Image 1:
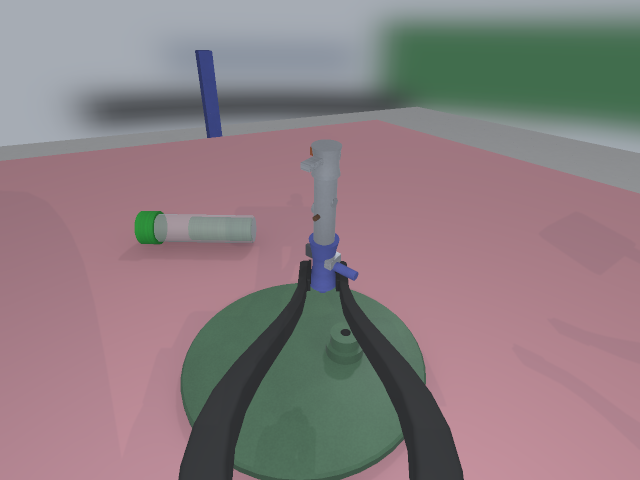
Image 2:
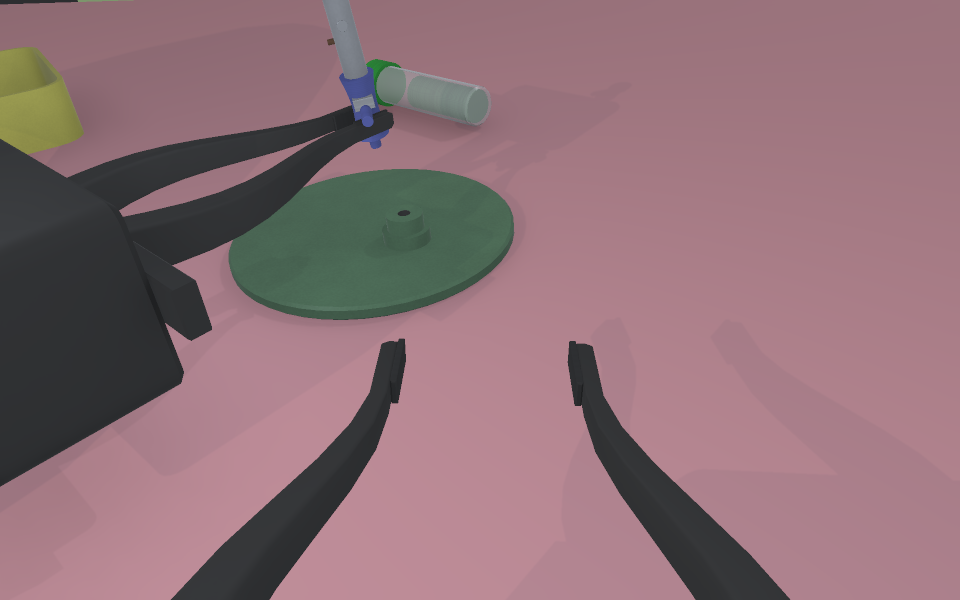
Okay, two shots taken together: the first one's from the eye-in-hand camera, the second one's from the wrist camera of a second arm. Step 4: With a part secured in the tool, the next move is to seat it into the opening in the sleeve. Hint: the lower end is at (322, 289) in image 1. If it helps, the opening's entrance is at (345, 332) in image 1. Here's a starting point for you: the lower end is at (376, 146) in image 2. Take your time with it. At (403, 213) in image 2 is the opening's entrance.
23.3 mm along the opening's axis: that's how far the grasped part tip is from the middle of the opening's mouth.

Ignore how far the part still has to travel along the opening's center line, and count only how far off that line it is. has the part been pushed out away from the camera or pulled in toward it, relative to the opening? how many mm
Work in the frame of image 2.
pushed out away from the camera, 8.8 mm
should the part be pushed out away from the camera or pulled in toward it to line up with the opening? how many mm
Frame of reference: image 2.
pulled in toward the camera, 8.8 mm
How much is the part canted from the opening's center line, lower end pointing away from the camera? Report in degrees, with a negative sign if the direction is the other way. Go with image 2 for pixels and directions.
+5
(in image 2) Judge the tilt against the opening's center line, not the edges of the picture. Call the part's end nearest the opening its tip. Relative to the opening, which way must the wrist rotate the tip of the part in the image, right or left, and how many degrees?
Left, 6 degrees
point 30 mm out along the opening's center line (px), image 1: (349, 278)
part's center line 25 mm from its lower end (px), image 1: (323, 243)
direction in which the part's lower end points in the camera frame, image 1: [-0.02, 0.80, 0.60]
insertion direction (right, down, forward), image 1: [-0.01, 0.87, 0.49]
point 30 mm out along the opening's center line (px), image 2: (392, 135)
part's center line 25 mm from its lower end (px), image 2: (357, 79)
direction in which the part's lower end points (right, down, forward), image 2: [0.16, 0.75, 0.64]
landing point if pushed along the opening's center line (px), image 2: (385, 204)
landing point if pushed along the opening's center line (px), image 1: (321, 331)
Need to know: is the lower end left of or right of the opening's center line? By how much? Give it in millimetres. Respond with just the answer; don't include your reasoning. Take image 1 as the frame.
10.8 mm left
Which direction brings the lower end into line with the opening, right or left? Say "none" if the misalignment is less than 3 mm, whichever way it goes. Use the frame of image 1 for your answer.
right
